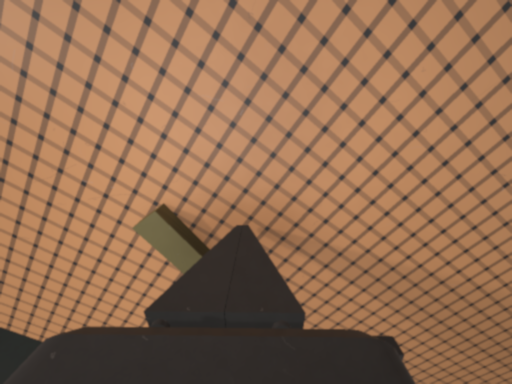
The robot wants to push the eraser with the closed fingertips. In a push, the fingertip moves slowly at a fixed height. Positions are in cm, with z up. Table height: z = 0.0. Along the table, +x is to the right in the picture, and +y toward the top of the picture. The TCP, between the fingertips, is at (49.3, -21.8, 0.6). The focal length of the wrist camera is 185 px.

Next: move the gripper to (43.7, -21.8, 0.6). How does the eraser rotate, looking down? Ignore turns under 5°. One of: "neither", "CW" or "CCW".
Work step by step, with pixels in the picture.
The push goes from (242, 227) to (162, 227).
In the picture, it goes mostly left.
The center of mass is at (177, 242).
The push's line passes above the center of mass.
Pushing left, above the center of mass, turns it counterclockwise.
Answer: CCW
